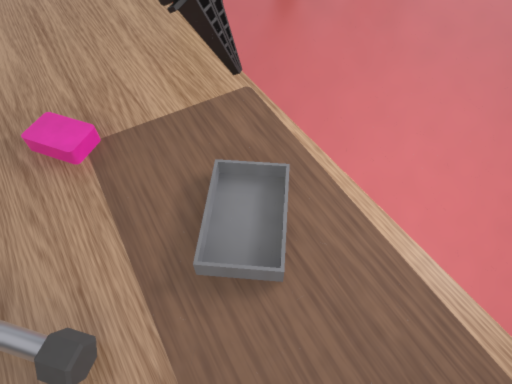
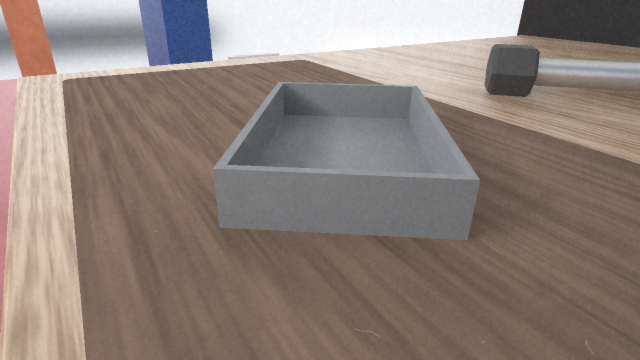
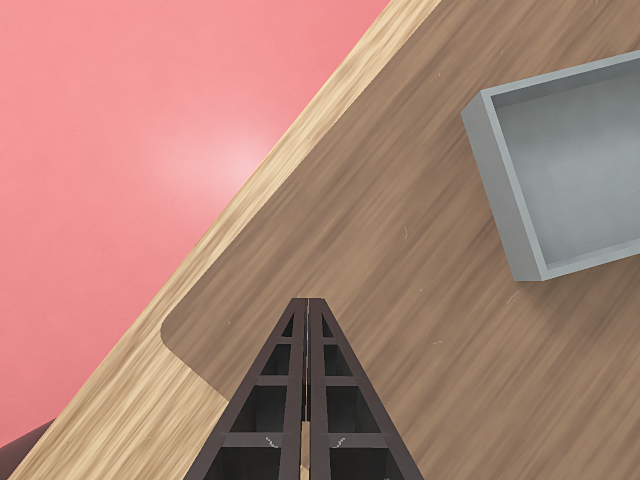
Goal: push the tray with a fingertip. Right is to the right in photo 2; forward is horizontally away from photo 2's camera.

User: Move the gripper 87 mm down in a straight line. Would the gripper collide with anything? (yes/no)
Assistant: yes
